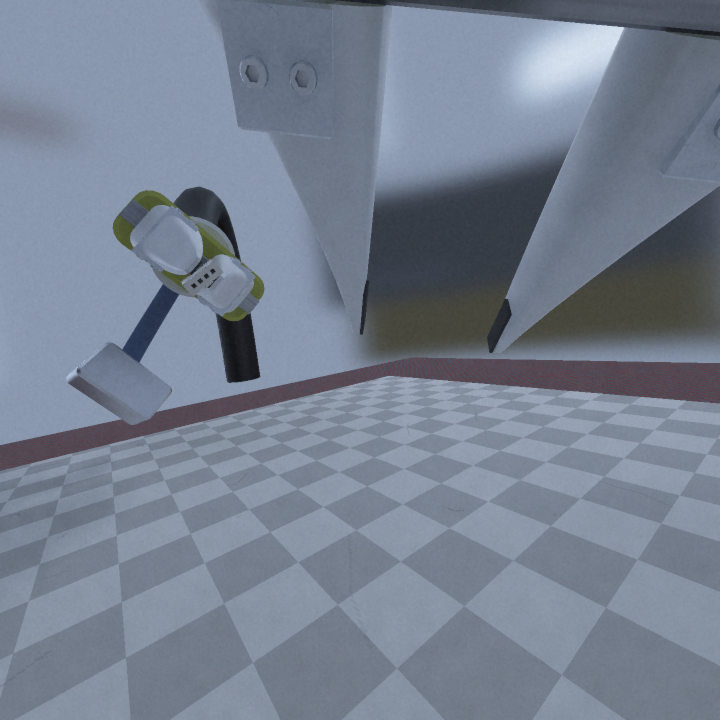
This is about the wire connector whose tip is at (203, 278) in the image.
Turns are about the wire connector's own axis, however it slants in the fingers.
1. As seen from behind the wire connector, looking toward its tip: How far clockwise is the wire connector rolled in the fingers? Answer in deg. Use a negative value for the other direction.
-10.7
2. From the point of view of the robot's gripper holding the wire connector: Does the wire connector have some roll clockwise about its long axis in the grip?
No
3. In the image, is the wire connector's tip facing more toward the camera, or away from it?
Toward
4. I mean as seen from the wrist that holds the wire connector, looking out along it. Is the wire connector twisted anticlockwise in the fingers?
Yes
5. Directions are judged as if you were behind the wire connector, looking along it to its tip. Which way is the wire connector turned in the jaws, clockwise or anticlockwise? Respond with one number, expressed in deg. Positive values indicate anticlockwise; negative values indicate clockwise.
10.7
